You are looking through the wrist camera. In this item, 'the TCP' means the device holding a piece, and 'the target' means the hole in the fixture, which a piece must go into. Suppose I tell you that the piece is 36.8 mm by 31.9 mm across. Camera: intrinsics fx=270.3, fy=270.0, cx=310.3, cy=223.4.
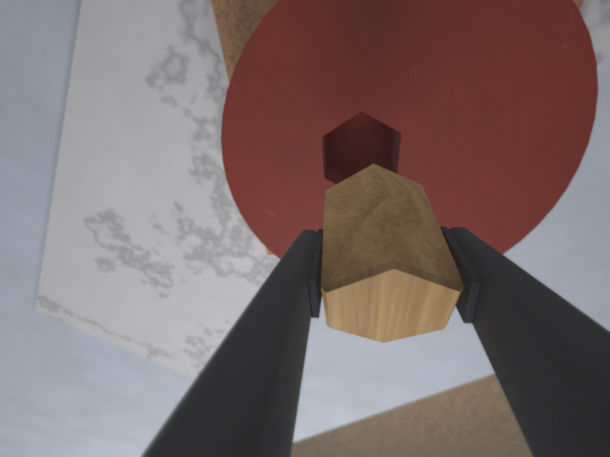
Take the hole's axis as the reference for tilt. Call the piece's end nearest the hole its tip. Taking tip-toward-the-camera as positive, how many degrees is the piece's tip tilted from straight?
9 degrees

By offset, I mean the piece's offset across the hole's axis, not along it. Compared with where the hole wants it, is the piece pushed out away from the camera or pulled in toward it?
Pushed out

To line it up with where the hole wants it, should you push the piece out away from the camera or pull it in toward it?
Pull in

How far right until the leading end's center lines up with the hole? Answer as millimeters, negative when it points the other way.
-1.2

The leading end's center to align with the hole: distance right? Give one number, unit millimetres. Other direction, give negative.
-1.2

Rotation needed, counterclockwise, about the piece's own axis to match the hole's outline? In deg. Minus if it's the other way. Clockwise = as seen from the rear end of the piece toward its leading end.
-1

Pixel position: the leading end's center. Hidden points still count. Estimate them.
[371, 207]

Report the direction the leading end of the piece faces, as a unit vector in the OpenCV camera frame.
[0.07, -0.67, 0.74]

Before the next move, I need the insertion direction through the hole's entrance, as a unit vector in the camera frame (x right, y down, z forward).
[0.10, -0.55, 0.83]

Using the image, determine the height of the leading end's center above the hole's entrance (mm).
28.9 mm

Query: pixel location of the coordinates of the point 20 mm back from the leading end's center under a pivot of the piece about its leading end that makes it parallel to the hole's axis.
[376, 240]

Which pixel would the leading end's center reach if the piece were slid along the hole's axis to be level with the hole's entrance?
[366, 175]
